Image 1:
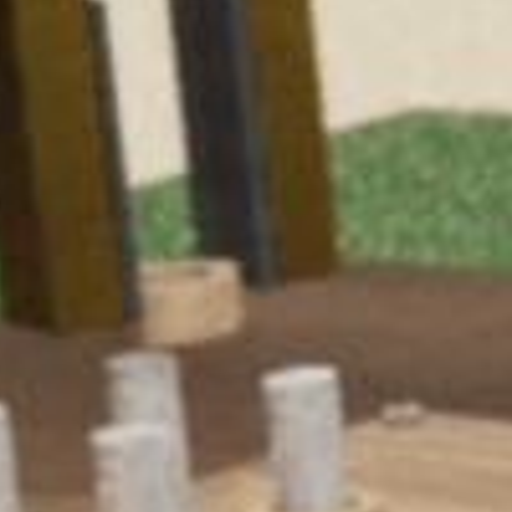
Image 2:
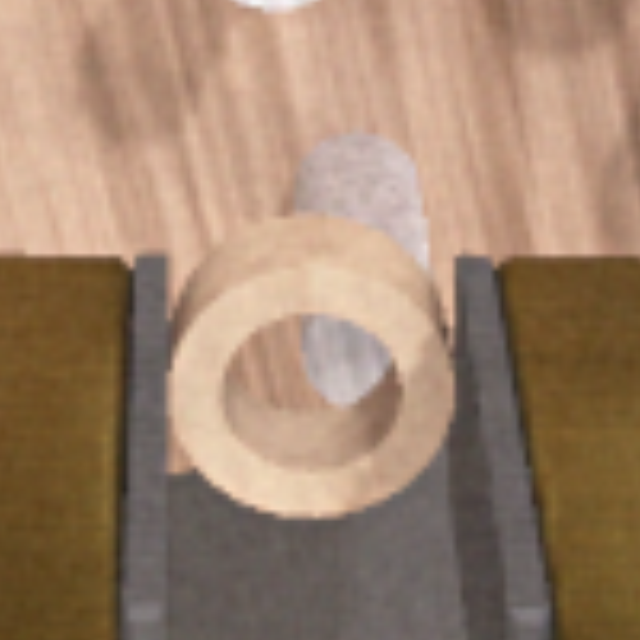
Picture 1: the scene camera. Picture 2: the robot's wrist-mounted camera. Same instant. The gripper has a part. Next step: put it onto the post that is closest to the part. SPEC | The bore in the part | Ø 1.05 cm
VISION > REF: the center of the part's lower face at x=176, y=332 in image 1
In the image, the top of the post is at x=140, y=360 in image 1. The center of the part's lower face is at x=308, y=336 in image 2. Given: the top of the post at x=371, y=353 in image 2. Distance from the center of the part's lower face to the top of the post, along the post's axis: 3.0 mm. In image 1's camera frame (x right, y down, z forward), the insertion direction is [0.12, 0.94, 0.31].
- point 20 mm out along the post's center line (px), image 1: x=119, y=198
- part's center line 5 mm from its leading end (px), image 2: x=310, y=377
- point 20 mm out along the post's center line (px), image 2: x=388, y=524
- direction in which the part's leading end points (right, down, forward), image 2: [0.03, -0.40, 0.91]
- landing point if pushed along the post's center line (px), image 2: x=306, y=313
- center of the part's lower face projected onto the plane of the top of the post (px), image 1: x=179, y=356
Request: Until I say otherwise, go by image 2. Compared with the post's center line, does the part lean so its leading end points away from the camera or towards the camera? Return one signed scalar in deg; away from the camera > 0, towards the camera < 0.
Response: 0
